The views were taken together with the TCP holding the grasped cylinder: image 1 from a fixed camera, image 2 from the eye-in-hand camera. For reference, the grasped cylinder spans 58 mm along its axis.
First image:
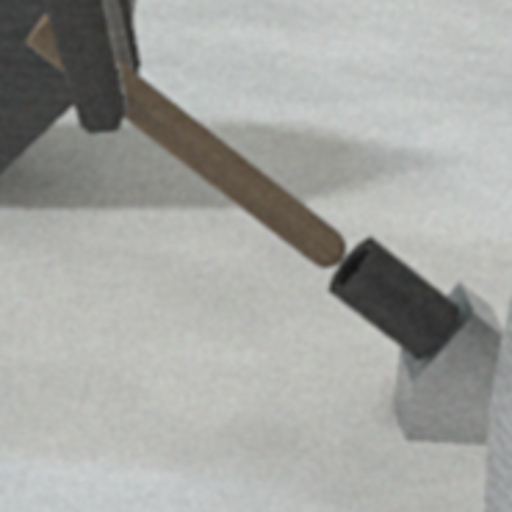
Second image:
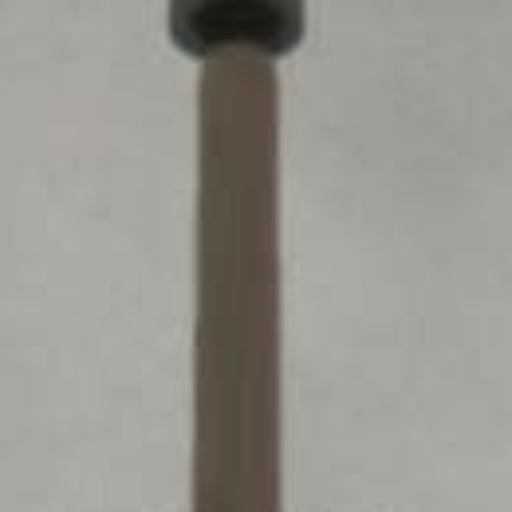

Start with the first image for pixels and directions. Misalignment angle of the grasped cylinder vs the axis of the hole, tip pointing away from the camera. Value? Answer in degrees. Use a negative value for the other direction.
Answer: 0
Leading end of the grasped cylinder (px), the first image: (341, 259)
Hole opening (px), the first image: (351, 265)
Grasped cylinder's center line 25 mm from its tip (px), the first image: (216, 162)
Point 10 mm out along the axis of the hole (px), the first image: (302, 227)
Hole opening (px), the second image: (236, 28)
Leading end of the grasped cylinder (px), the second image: (238, 48)
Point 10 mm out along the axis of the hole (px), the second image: (236, 132)
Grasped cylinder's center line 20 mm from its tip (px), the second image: (237, 266)
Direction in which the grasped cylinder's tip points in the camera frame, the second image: [0.00, -0.88, 0.48]
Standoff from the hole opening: 1.9 mm
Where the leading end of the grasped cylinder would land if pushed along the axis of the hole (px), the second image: (238, 30)
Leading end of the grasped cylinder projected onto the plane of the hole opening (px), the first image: (350, 266)
